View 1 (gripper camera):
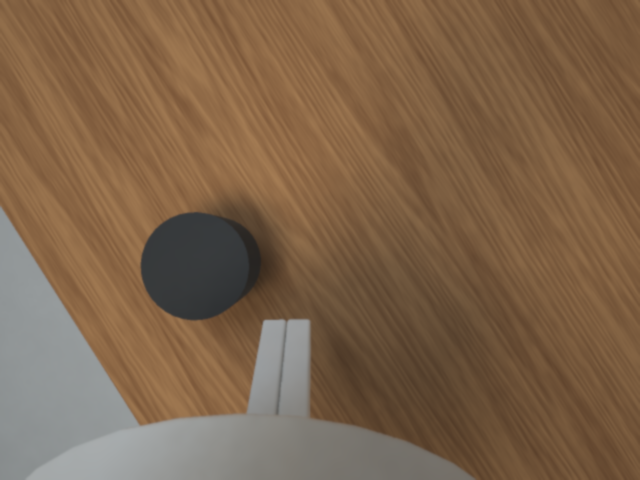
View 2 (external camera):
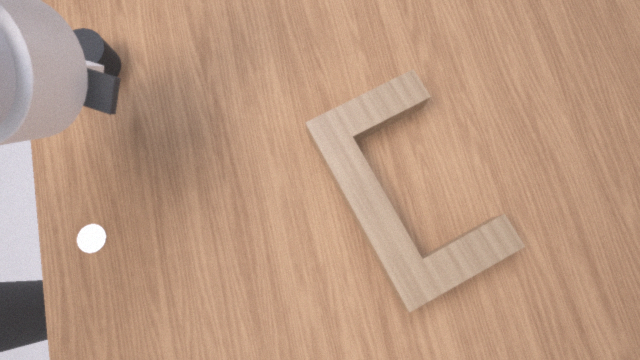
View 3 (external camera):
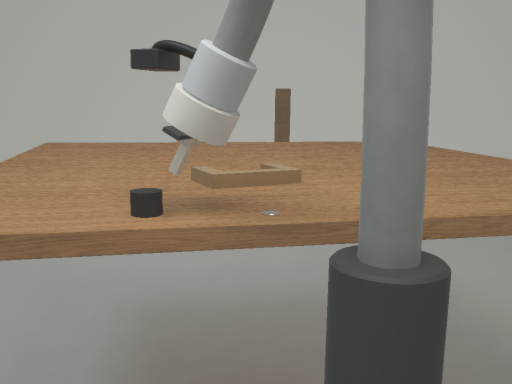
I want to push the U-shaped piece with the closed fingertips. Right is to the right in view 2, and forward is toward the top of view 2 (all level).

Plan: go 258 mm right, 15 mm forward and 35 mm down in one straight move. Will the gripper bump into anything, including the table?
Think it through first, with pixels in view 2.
Path of the gripper's tip: (95, 71) to (424, 75)
Height above the table: 48 mm to 13 mm
After 221 mm, a finger hits the U-shaped piece at (383, 83).
Answer: Yes
